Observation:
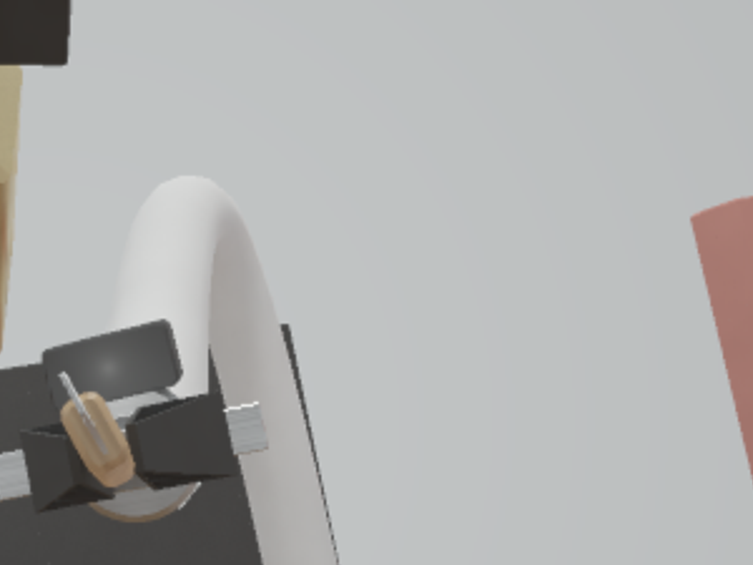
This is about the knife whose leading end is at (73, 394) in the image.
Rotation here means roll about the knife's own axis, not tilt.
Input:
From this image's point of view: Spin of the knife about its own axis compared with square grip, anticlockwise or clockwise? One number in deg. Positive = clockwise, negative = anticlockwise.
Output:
-18

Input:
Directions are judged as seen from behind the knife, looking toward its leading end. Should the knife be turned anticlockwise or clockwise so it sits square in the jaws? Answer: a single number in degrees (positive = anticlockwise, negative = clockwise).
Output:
18

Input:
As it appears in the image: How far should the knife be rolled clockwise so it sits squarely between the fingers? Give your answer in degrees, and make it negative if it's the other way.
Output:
18
